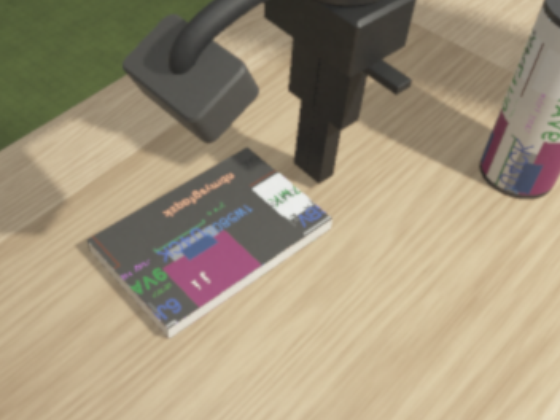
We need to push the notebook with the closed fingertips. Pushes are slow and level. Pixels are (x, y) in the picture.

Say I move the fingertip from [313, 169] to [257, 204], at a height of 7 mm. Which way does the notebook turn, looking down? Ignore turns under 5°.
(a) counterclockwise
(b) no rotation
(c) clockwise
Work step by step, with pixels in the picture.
In the picture, it goes mostly left.
The center of mass is at [211, 233].
The push's line passes through the center of mass.
Pushing left, through the center of mass, slides it with almost no turn.
Answer: b
